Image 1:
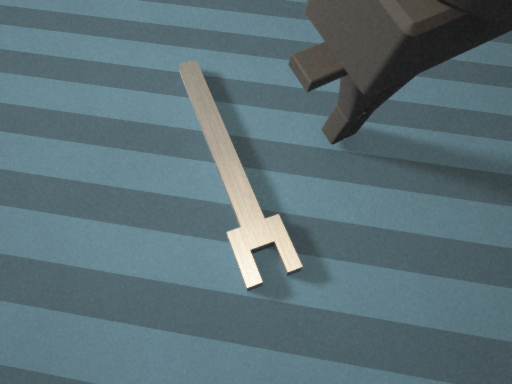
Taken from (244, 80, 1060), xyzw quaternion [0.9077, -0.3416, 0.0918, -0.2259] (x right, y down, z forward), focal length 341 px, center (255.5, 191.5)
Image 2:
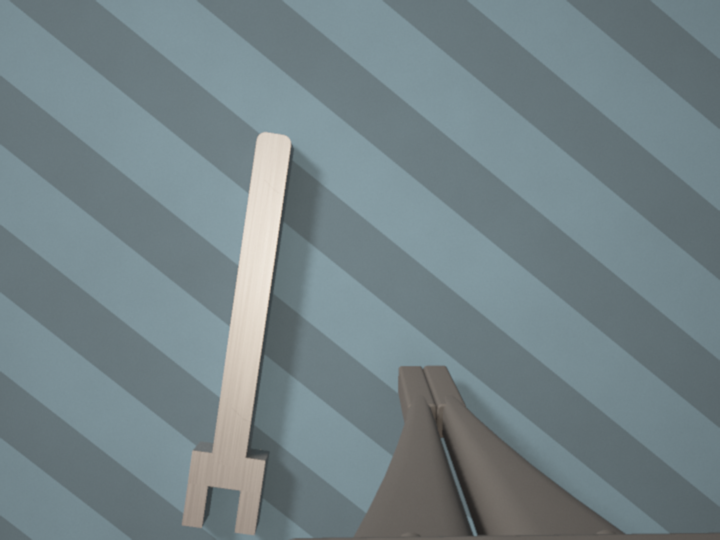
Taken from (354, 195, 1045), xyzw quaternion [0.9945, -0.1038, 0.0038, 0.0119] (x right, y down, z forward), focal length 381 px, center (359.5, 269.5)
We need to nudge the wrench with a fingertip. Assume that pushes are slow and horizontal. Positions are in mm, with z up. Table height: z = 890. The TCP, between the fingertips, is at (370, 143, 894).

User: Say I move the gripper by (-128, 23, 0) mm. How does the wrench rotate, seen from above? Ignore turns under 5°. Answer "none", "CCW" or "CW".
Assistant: CW
